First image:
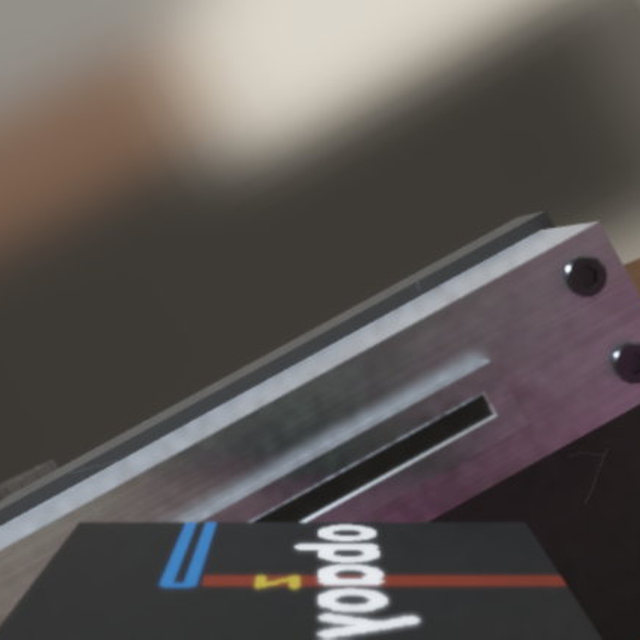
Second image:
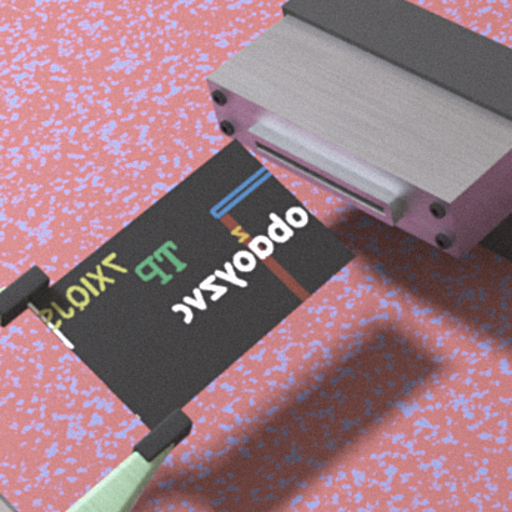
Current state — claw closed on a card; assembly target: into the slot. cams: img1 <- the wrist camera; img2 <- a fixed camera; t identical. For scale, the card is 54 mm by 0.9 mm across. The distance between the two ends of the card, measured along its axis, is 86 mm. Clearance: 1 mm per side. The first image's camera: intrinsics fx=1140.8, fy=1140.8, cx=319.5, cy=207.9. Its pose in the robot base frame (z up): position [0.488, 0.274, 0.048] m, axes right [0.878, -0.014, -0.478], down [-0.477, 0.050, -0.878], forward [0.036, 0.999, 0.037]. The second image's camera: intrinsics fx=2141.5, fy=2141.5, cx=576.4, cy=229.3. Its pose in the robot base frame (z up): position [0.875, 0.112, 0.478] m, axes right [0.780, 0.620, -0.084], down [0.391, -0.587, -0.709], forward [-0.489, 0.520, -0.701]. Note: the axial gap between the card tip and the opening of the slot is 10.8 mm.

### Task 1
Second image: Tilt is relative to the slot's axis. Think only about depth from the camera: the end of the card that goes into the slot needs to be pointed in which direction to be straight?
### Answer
Away from the camera
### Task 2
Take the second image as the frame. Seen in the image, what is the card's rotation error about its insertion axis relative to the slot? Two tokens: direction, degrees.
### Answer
clockwise 28.5
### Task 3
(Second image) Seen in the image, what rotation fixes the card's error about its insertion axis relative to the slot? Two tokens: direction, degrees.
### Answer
anticlockwise 28.5
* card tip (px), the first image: (302, 525)
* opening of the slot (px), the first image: (301, 508)
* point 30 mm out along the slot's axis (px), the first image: (301, 569)
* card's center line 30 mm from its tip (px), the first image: (297, 613)
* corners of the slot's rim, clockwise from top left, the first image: (106, 603), (483, 394), (494, 414), (117, 623)
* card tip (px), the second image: (295, 197)
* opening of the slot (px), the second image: (318, 177)
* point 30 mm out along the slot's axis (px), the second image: (252, 233)
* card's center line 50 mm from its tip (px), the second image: (179, 294)
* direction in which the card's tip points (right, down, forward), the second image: [0.64, -0.60, 0.48]
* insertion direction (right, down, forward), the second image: [0.62, -0.59, 0.52]
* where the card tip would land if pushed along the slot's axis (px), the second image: (319, 177)
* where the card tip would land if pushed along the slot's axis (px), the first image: (302, 506)
